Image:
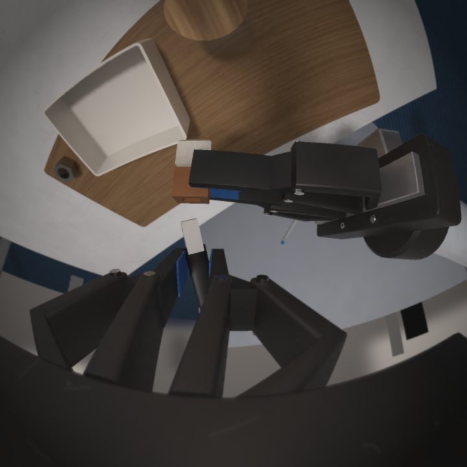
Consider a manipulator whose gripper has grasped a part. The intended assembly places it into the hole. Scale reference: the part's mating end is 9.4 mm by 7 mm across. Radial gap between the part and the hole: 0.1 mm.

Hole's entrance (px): (191, 200)
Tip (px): (188, 220)
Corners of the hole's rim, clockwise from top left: (182, 198), (199, 198), (200, 201), (184, 201)
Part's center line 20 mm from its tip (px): (196, 253)
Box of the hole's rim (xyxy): [182, 198, 200, 201]
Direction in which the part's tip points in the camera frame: [-0.18, -0.97, -0.18]
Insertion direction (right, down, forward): [0.02, -1.00, 0.07]
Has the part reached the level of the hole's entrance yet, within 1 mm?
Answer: No
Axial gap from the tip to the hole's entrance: 10.6 mm
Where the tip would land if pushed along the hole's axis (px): (189, 202)
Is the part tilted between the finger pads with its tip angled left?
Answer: Yes
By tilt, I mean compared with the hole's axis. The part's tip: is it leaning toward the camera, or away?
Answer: toward
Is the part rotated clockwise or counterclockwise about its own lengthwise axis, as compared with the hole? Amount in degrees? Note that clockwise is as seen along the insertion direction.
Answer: Unclear from this view: probably between 30 degrees clockwise and 1 degree clockwise. A closer look or another angle would help.
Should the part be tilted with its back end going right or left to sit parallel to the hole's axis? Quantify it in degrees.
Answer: 15 degrees left
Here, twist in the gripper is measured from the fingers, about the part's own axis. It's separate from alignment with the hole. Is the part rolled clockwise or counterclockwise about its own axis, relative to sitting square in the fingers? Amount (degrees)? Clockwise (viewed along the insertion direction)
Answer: Hard to tell from this view: somewhere between 35 degrees clockwise and 6 degrees clockwise. I'd look again from closer, or from another side.
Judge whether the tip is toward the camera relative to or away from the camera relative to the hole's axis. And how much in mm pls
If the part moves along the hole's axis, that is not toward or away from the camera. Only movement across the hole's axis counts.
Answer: Hard to tell from this view: probably between 1.0 mm away and 11.0 mm away. A closer look or another angle would help.
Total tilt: 19 degrees
